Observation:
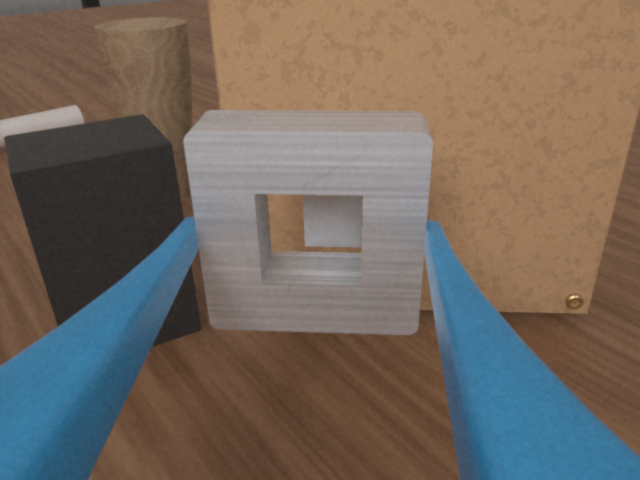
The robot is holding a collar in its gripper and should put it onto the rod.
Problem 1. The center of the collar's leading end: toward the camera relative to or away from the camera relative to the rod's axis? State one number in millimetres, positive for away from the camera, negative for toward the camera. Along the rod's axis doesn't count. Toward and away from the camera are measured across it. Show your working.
Leading end at [315, 211], rod at [332, 221]
Gap along the axis ≈ 1.1 mm
Pushed straight on, it lands at [315, 209]
Its miss has a component of 9.9 px toward the camera
Scale that way ≈ 4.2 px/mm
Offset = 9.9 / 4.2 = 2.4 mm
So: -2.4
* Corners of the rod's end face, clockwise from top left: [302, 195], [362, 195], [361, 247], [305, 246]
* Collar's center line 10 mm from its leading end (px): [311, 234]
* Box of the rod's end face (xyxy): [302, 195, 362, 247]
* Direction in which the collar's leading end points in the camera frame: [0.07, -0.48, 0.87]
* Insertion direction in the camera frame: [0.07, -0.48, 0.87]
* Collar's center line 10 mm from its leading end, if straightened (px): [311, 234]
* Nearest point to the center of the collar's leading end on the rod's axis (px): [332, 224]
